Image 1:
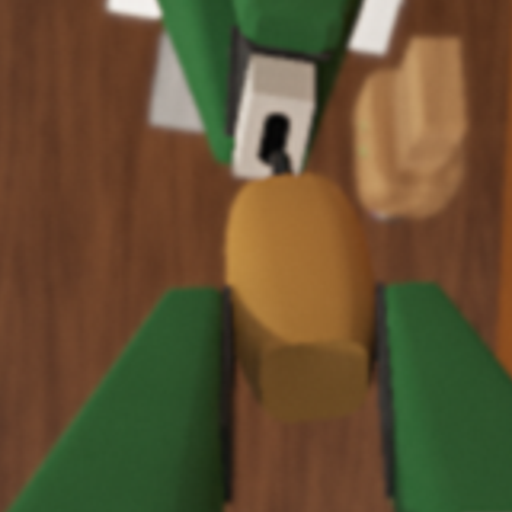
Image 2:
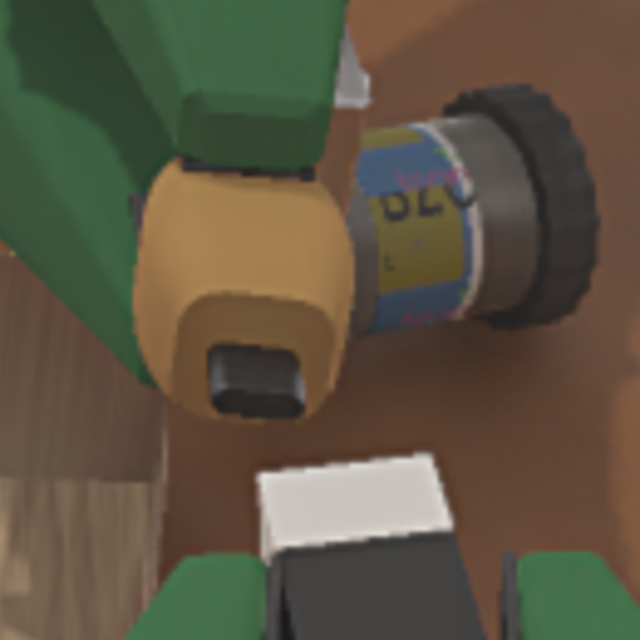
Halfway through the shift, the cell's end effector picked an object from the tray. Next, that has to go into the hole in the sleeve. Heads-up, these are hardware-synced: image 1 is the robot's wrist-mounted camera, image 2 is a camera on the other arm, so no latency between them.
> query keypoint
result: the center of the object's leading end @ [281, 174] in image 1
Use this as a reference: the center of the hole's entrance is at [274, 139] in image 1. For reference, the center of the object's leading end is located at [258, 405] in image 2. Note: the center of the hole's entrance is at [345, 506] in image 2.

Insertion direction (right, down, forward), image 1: [-0.08, -0.67, 0.74]
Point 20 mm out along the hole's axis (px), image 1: [275, 269]
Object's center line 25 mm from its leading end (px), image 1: [313, 374]
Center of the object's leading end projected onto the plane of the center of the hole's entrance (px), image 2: [284, 513]
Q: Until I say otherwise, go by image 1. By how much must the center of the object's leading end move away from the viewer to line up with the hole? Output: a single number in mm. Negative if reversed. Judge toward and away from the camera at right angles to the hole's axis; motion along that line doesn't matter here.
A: 3.5
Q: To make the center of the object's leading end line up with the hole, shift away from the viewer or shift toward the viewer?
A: Away
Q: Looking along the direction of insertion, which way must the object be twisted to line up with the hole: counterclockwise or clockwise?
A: clockwise
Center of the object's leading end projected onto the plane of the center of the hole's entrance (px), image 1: [280, 109]
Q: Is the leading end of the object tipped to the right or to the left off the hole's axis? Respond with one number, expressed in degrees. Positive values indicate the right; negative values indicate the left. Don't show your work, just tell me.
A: -6
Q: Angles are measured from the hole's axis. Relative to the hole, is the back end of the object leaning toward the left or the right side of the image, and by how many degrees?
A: Toward the right side, 6 degrees
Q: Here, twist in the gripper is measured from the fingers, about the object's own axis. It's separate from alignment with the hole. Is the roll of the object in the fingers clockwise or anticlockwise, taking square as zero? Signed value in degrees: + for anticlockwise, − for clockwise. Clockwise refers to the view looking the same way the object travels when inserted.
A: 0
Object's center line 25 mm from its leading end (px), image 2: [234, 218]
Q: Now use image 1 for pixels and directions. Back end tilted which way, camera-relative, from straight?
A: Away from the camera.
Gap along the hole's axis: 10.4 mm
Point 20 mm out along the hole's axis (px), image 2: [293, 308]
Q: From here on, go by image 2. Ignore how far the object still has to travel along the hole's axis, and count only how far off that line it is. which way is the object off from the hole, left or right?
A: left
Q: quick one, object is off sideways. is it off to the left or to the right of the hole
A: to the left
